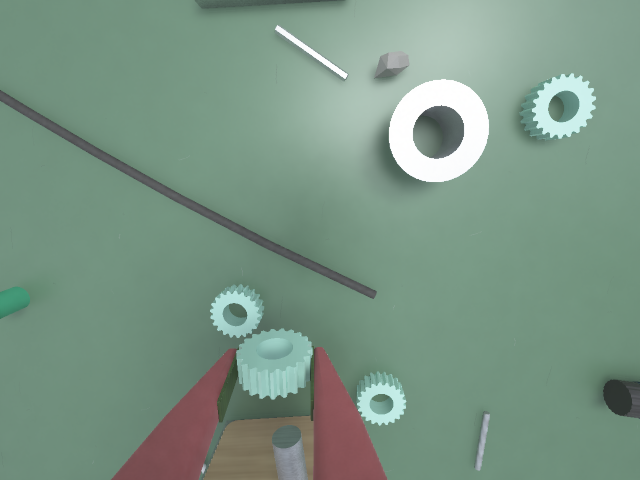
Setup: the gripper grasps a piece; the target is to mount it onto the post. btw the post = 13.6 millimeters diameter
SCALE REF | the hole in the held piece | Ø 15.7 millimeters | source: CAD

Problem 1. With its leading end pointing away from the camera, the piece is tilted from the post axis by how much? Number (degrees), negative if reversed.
5
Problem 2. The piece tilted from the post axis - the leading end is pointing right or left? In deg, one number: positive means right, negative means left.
-5
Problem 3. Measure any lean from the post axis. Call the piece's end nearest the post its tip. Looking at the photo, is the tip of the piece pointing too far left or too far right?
It's pointing too far left.
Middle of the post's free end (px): [286, 436]
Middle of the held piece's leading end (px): [276, 372]
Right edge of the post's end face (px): [301, 432]
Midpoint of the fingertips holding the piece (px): [276, 355]
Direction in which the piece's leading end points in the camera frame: [0.01, 0.96, 0.27]
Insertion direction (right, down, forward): [0.11, 0.97, 0.21]
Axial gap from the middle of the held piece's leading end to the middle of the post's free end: 33.3 mm
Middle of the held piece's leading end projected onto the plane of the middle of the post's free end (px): [286, 437]
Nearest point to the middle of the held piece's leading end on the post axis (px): [276, 371]
